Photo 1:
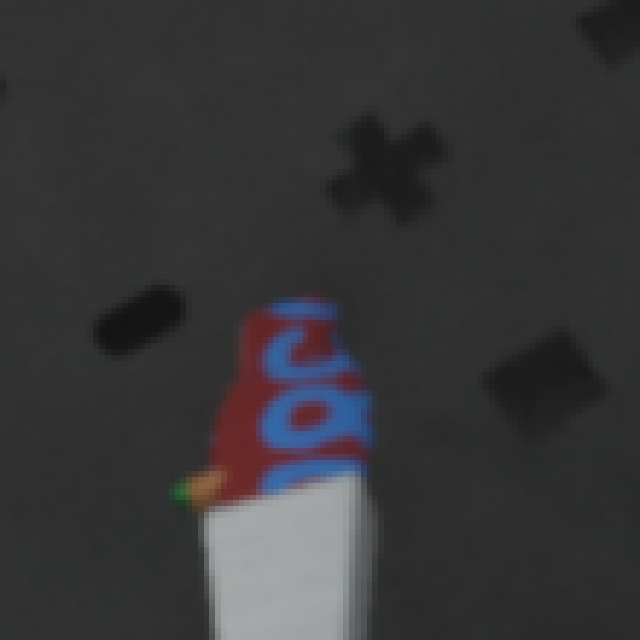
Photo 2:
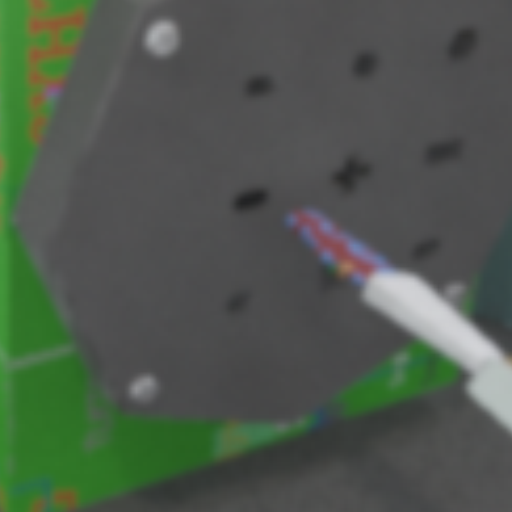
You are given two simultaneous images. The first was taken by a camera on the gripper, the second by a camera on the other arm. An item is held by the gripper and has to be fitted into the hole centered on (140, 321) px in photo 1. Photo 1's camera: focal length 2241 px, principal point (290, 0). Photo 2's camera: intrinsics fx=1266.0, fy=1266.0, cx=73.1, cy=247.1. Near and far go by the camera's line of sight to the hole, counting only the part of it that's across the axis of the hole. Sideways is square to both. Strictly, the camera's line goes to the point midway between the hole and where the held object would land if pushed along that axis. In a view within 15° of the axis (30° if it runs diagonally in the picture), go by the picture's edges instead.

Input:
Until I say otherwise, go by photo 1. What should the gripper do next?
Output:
Turn the item 16° anticlockwise, as seen from its back end. Move the item 13.3 mm to the left and 2.5 mm further from the camera. Then push it straight in.

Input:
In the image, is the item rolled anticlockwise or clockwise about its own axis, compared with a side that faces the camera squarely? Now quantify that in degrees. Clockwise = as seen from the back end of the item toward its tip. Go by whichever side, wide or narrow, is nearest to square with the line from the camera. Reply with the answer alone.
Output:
anticlockwise, 18°

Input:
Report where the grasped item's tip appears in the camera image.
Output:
(291, 323)

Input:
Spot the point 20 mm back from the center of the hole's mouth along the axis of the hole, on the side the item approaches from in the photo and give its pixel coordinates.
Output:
(124, 445)

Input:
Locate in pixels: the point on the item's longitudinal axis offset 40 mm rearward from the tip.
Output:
(291, 606)

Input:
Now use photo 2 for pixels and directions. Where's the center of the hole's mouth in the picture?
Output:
(250, 200)

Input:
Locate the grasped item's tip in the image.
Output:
(302, 220)

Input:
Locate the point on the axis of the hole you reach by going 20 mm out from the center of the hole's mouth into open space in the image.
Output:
(305, 243)

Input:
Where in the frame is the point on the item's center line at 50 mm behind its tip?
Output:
(457, 340)

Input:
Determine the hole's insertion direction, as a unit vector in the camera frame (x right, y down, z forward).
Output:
[-0.44, -0.47, 0.76]

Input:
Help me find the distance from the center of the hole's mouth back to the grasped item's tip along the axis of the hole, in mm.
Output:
3.1 mm

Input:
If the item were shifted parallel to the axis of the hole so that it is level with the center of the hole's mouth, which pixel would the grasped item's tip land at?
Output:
(294, 213)

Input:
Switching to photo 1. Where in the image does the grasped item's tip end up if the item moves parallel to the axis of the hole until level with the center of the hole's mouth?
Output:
(291, 305)

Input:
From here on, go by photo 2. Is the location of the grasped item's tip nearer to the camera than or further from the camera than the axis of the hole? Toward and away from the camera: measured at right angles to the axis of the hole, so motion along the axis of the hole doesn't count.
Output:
further
